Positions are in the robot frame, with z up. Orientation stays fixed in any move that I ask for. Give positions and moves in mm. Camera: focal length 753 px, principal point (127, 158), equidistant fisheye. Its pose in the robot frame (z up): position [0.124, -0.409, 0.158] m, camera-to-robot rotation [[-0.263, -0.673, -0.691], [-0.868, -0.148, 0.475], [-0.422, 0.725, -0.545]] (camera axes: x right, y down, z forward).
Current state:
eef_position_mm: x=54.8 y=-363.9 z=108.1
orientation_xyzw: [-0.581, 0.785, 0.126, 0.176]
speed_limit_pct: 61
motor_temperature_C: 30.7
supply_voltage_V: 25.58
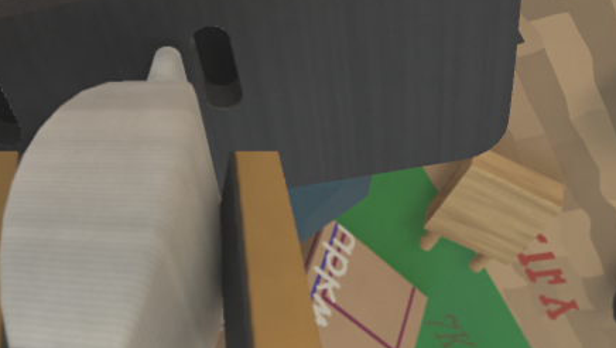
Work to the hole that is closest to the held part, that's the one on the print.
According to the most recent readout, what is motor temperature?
30.7 C

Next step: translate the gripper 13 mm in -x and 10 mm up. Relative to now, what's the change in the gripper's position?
x=-13.0 y=0.0 z=10.0

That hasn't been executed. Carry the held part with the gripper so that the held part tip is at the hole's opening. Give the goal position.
x=55.0 y=-369.4 z=105.1
